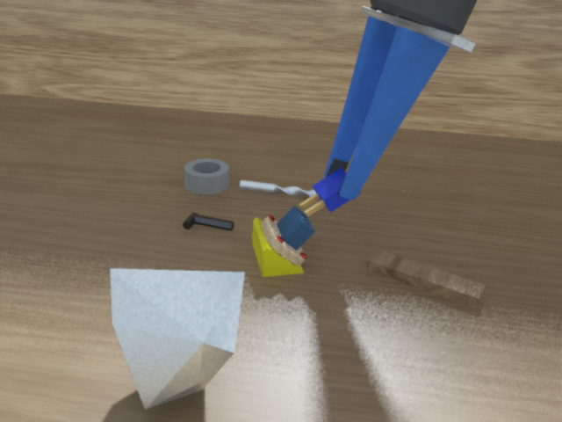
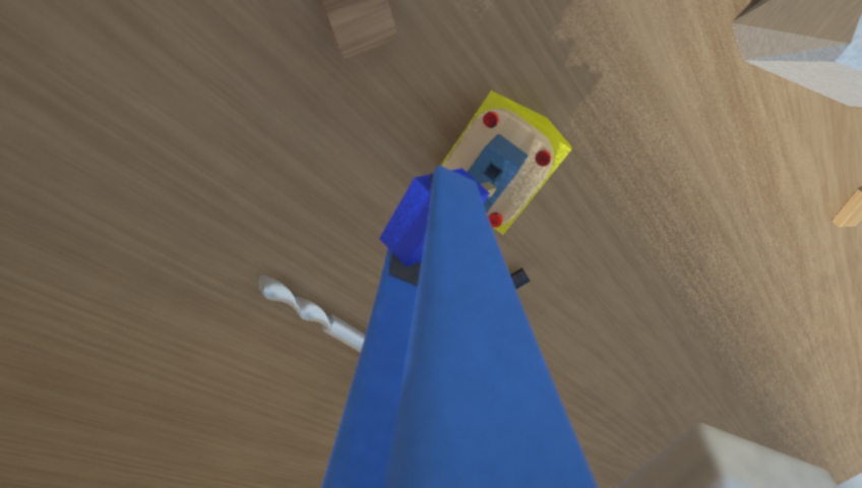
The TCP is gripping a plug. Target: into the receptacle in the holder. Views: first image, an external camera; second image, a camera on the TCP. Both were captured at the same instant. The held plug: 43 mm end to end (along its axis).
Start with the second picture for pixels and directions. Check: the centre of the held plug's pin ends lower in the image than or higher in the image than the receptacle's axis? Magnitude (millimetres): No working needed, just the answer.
5.0 mm lower
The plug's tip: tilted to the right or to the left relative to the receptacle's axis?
Right
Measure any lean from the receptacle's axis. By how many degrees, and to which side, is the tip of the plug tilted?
17.9° to the right
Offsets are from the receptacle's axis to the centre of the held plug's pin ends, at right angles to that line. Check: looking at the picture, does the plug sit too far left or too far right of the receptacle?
Too far right
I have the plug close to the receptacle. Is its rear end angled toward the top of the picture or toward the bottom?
Top
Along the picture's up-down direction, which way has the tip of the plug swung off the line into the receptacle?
Downward
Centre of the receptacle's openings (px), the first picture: [304, 218]
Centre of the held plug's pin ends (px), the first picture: [303, 210]
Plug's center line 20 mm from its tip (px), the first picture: [325, 196]
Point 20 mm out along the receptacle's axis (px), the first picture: [322, 199]
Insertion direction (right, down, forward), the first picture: [-0.67, 0.70, 0.22]
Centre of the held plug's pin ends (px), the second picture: [481, 201]
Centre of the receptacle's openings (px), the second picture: [482, 185]
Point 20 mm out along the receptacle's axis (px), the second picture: [469, 201]
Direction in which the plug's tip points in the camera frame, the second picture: [0.57, -0.20, 0.80]
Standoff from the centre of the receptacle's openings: 3.5 mm
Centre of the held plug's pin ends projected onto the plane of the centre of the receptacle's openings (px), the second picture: [483, 198]
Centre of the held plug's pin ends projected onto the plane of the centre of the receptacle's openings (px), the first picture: [300, 213]
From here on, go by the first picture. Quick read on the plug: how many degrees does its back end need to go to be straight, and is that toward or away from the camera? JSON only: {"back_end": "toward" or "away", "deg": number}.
{"back_end": "toward", "deg": 13.7}
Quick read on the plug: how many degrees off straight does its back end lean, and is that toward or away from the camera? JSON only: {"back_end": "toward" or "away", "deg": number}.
{"back_end": "away", "deg": 13.7}
